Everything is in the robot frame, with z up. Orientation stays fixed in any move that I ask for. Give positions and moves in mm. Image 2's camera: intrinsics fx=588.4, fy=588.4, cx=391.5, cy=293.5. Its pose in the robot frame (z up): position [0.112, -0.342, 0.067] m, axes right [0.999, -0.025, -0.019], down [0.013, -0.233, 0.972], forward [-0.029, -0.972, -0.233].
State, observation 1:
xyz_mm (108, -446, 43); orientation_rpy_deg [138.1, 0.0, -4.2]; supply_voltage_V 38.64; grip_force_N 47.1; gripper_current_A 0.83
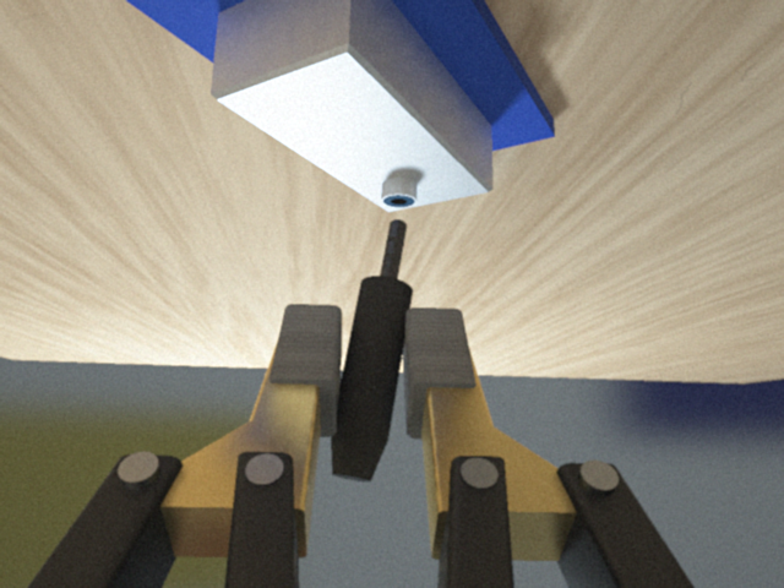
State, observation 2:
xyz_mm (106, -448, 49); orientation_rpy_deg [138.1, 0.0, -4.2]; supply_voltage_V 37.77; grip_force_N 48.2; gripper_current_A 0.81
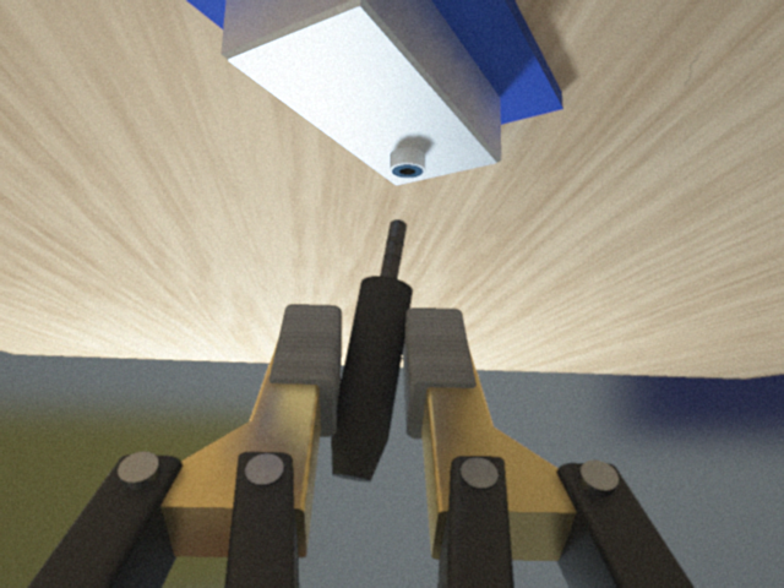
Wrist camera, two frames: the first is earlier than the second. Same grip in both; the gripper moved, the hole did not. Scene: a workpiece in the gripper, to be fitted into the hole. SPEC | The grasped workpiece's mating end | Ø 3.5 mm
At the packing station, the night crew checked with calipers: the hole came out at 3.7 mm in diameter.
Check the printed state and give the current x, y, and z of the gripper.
(106, -448, 49)
